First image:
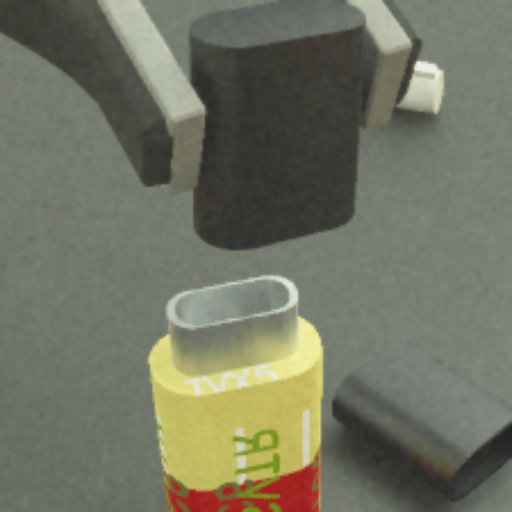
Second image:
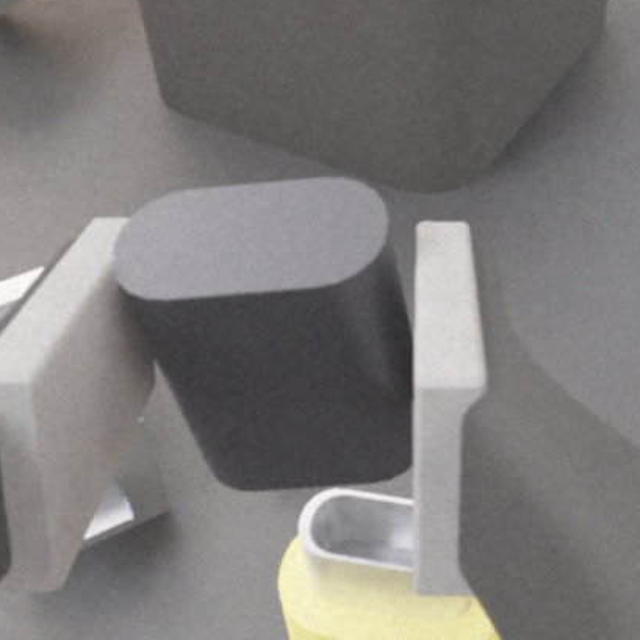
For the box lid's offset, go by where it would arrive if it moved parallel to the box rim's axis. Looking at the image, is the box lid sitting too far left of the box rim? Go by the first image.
No
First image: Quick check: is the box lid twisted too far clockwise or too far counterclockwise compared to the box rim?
counterclockwise
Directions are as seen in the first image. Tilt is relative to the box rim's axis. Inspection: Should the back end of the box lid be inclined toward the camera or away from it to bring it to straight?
The back end should be inclined 6° toward the camera.
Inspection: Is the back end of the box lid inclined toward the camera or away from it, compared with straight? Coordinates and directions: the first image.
The back end is inclined 6° away from the camera.
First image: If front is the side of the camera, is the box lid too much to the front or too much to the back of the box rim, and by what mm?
Too much to the back, 1 mm.
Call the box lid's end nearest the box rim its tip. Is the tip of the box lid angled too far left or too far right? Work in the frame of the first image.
Too far left
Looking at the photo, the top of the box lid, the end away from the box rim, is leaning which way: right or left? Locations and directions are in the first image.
right
